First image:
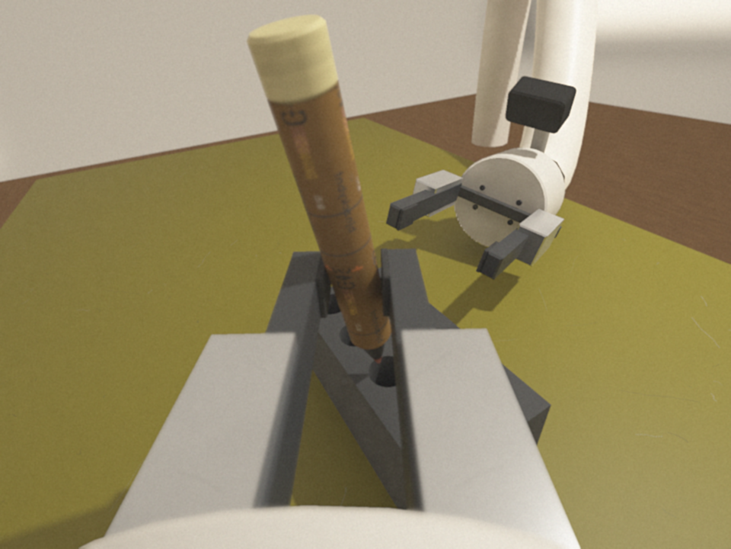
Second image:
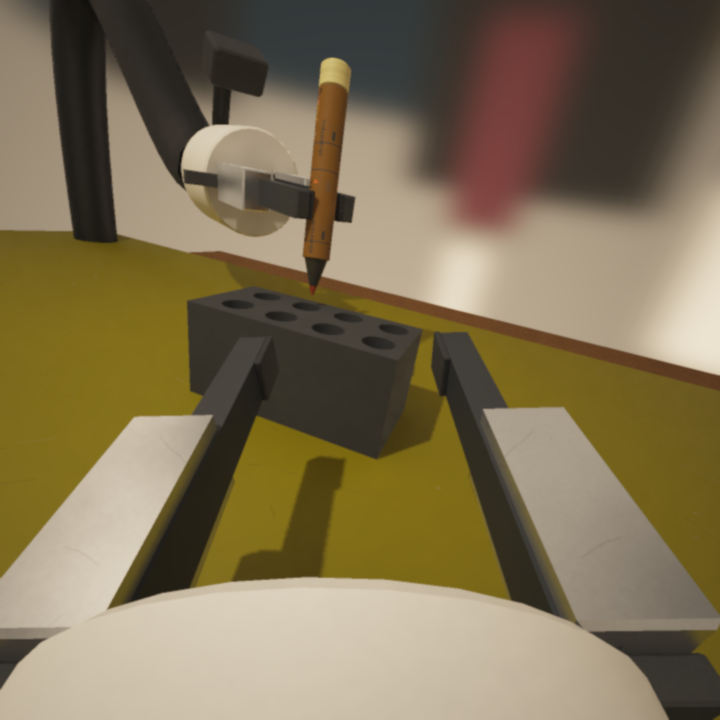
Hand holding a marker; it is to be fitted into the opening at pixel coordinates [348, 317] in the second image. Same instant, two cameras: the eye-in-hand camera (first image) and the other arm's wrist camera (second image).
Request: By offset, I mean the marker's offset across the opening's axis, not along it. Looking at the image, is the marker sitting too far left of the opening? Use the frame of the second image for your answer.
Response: Yes
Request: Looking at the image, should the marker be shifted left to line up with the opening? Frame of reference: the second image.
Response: No
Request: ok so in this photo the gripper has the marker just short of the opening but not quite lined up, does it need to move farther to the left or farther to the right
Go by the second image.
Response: farther to the right
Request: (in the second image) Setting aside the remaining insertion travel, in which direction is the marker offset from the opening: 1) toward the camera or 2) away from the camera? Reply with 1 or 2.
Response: 2
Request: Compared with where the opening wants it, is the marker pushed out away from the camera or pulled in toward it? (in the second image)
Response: Pushed out
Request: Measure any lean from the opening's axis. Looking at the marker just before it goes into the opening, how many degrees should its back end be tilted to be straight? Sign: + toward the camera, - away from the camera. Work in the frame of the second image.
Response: +11°
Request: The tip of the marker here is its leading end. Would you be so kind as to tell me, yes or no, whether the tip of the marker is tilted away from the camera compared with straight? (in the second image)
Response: No
